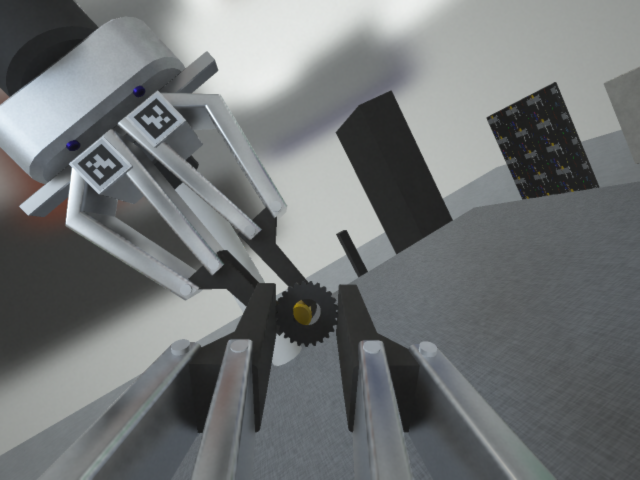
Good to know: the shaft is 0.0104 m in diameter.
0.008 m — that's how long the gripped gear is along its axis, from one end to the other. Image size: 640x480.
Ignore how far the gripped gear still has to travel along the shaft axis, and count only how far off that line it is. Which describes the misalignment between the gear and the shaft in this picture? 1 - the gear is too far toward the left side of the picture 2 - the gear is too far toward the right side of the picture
2

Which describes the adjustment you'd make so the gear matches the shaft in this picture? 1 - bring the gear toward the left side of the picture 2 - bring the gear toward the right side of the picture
1

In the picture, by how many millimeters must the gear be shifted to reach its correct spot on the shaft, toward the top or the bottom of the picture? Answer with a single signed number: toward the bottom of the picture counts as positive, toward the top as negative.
+3 mm
